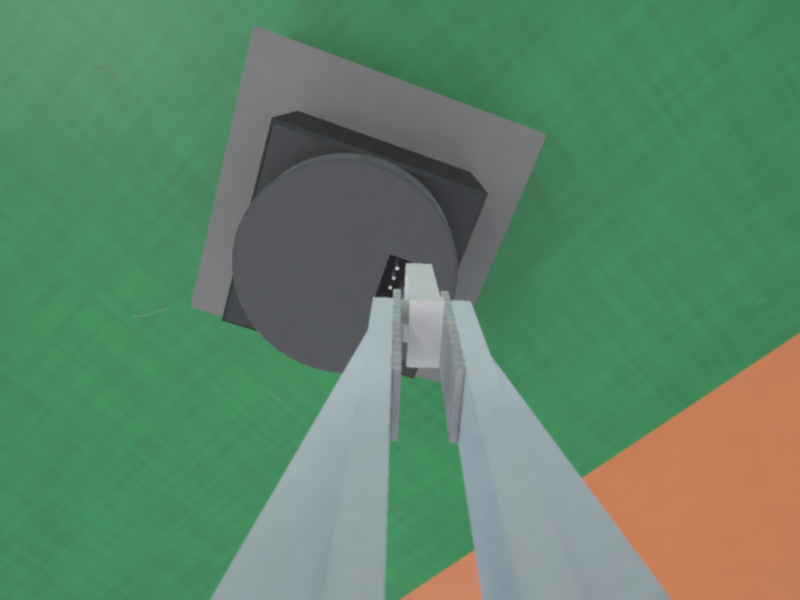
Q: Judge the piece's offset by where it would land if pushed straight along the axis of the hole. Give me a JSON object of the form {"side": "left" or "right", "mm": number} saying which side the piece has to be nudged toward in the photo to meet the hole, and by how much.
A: {"side": "left", "mm": 4.9}
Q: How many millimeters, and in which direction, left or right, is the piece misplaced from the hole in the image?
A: 4.9 mm, right
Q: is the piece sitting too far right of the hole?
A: yes
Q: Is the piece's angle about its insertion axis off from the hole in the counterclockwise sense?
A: Yes.
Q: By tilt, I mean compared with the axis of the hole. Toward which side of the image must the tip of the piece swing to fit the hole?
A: Right
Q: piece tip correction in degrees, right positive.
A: 2
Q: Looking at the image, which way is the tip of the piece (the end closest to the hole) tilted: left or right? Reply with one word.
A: left
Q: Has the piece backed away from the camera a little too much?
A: No
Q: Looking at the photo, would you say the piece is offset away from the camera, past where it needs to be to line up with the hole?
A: No
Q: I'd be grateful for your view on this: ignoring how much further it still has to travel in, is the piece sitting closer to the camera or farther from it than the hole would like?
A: closer
